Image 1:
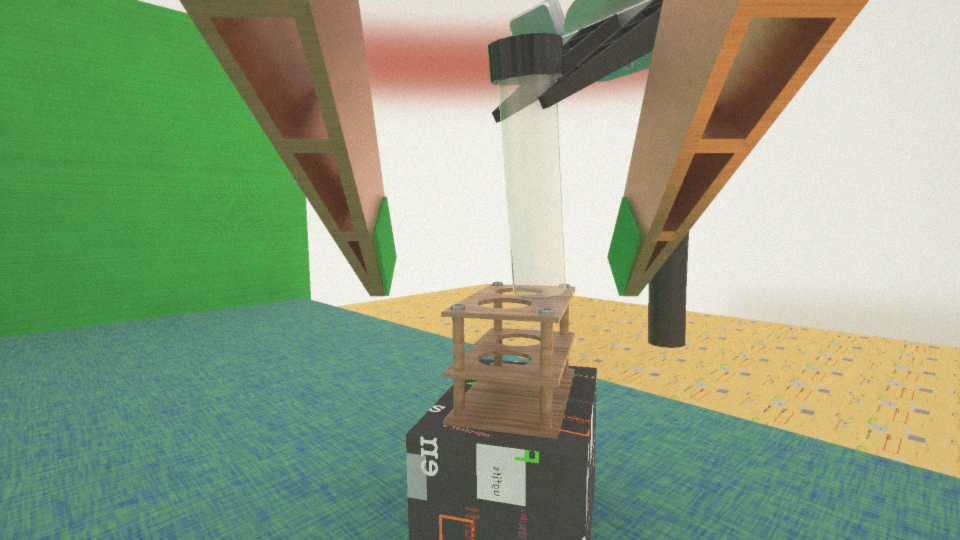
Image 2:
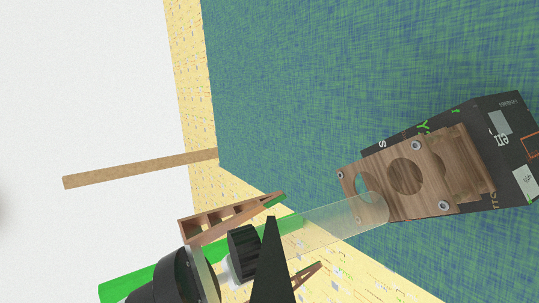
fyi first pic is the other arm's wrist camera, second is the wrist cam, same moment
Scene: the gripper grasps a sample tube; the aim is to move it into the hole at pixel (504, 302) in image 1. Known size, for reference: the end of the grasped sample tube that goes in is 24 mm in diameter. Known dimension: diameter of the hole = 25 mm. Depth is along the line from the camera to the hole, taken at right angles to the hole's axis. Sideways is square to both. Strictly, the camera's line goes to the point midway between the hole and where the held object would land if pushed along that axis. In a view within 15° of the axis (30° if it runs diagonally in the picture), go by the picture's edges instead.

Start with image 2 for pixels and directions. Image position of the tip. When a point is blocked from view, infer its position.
(377,207)
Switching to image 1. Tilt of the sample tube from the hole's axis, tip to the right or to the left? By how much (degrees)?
Right, 4°
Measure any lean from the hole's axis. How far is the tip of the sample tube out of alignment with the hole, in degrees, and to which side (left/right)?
4 degrees, right
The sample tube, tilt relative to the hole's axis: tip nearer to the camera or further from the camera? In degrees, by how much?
Further, 8°
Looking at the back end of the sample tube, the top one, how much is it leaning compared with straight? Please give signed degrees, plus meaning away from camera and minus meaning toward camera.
-8°
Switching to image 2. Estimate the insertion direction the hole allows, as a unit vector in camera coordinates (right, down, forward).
[0.85, -0.19, 0.49]
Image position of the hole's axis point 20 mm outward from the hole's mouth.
(346,194)
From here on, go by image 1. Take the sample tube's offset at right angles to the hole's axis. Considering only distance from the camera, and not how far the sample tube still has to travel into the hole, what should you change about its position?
Move it closer to the camera
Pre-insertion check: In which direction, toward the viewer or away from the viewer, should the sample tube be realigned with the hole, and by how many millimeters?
Toward the viewer, 4.5 mm
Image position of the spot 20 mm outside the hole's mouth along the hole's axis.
(504,258)
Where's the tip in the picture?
(539,291)
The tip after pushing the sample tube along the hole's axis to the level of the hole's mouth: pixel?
(539,301)
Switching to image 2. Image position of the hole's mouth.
(365,187)
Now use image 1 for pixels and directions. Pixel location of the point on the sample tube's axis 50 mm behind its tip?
(533,181)
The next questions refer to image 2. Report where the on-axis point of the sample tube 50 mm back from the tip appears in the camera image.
(316,228)
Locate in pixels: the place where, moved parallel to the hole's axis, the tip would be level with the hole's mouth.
(381,205)
